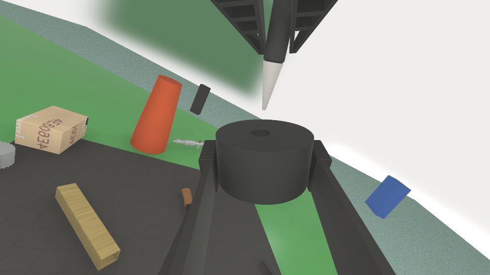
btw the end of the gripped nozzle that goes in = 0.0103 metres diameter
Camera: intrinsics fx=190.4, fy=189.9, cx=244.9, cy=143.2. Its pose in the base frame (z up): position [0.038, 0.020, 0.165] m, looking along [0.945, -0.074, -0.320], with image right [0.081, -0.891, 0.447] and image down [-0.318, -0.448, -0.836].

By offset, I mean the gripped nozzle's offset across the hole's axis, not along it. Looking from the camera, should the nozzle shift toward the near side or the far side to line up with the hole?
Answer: Near side
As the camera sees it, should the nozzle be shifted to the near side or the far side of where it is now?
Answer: the near side
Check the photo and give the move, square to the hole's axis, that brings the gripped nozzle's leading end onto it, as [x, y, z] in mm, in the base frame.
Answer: [-5.7, 1.0, -0.9]
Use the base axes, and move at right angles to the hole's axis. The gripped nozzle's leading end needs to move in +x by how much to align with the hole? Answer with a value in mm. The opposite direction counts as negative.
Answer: -5.7
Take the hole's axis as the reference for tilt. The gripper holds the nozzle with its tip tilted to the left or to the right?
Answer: The tip is tilted to the left.
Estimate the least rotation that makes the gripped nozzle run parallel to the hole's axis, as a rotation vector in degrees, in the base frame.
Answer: [-9, 3, -2]
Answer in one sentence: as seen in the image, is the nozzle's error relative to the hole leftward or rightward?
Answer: Its error is rightward.
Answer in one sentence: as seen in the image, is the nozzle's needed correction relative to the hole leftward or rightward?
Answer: Its needed correction is leftward.
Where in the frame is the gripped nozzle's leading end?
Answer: (263, 109)
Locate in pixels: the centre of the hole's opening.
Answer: (260, 132)
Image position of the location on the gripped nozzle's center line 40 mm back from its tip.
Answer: (280, 28)
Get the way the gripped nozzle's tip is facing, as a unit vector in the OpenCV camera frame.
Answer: [-0.15, 0.88, 0.45]
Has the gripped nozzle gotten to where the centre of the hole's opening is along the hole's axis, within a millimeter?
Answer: no
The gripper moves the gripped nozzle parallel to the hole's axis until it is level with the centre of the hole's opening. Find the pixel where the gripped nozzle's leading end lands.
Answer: (263, 129)
